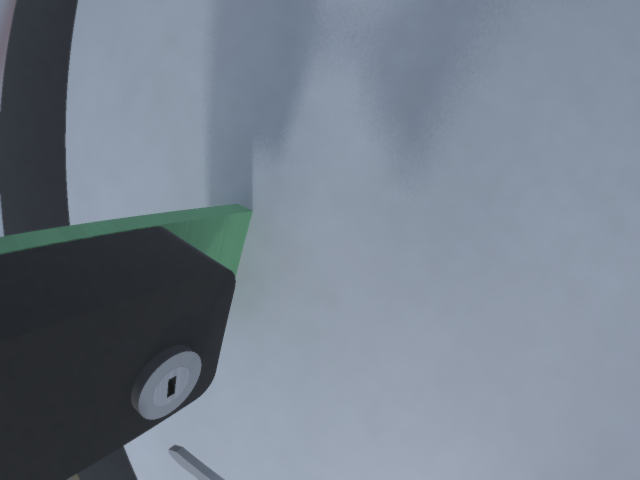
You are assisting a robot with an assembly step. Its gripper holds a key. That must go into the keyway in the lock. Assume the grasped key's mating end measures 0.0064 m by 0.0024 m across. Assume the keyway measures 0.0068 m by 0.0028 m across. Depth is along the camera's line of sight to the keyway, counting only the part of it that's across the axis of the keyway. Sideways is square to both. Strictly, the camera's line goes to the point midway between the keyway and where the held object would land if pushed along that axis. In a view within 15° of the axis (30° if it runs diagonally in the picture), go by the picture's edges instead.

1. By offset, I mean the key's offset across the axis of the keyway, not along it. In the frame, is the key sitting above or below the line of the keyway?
Below
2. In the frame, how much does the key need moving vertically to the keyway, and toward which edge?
12 mm, toward the top edge
